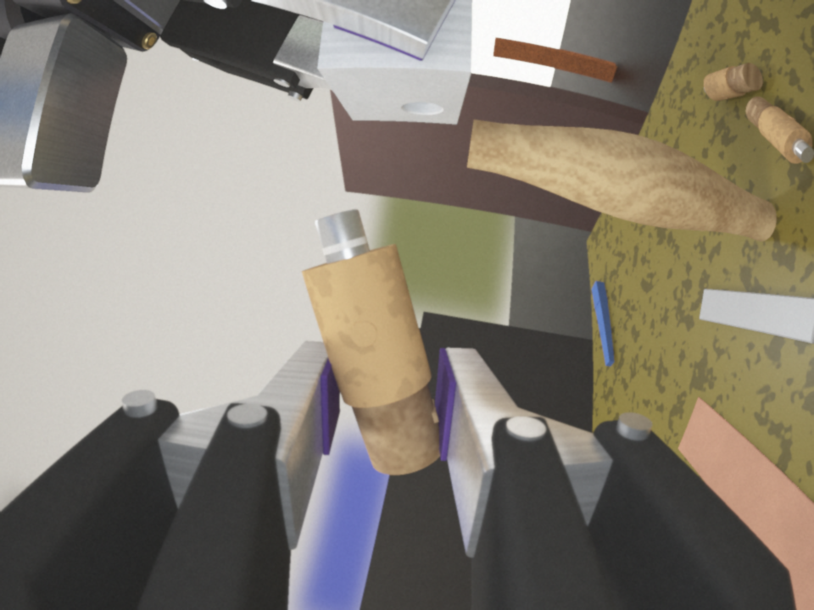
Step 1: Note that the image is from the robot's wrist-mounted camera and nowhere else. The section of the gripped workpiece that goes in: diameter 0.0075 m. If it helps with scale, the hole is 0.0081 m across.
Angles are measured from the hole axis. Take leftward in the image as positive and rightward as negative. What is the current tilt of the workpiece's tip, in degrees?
18°
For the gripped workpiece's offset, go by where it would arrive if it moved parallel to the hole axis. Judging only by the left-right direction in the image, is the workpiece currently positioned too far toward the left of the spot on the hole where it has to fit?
Yes
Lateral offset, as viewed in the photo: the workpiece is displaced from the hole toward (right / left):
Left
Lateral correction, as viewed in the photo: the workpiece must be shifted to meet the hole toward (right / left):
Right
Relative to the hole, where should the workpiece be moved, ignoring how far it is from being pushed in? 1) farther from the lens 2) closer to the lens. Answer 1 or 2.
1
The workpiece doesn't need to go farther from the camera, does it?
Yes, it does.
